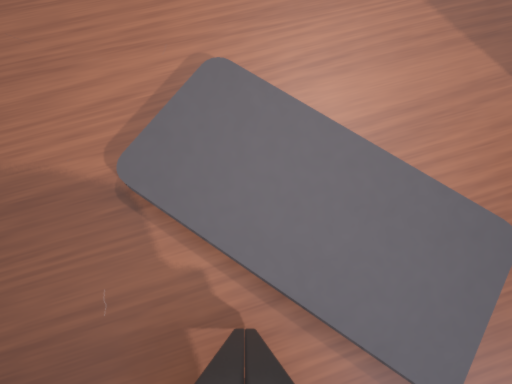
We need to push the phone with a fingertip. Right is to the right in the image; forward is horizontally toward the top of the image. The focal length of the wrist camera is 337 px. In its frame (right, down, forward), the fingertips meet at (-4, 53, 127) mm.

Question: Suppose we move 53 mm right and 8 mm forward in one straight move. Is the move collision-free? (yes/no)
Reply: no
